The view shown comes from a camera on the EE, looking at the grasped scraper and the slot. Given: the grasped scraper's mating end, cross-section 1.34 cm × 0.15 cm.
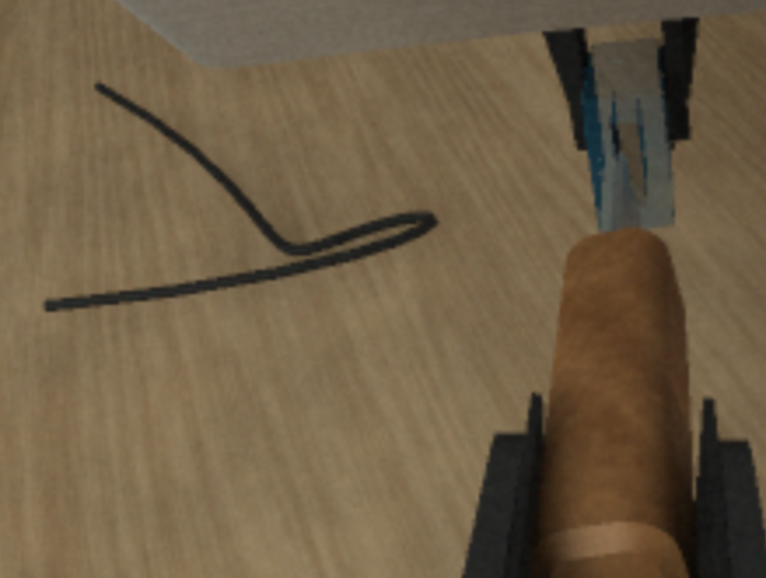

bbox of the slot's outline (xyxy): [610, 121, 647, 209]
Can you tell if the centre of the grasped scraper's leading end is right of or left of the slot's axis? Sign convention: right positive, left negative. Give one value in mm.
0.1
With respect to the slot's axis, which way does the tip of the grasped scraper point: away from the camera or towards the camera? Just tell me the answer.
towards
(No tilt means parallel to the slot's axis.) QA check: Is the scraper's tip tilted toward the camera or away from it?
The tip is tilted 3° toward the camera.
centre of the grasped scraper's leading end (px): (629, 182)
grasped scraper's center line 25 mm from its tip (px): (627, 263)
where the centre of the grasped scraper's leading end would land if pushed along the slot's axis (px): (630, 153)
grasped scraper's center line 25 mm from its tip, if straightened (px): (627, 257)
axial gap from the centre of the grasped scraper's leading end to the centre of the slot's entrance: 11.7 mm
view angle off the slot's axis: 25°
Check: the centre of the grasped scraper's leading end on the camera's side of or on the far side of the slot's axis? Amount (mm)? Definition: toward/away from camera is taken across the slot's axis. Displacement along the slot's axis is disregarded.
2.4 mm to the camera's side
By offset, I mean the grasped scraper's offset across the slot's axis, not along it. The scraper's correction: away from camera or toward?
Away from the camera.
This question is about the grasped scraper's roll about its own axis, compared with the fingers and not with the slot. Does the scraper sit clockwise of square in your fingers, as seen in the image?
No
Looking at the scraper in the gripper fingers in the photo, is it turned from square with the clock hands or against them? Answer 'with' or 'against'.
against
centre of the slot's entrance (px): (629, 166)
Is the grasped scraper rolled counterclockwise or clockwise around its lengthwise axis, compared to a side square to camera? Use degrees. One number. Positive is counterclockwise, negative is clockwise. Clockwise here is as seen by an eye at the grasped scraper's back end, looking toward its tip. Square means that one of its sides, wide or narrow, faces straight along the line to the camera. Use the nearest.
16
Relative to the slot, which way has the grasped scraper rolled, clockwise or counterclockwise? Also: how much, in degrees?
8° counterclockwise
